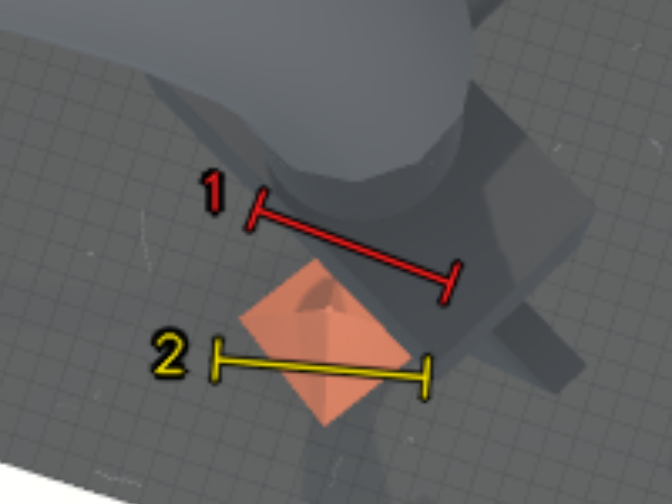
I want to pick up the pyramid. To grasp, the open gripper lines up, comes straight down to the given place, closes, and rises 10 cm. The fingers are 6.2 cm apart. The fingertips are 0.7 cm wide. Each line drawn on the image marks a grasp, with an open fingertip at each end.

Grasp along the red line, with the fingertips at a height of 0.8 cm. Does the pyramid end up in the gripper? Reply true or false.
false
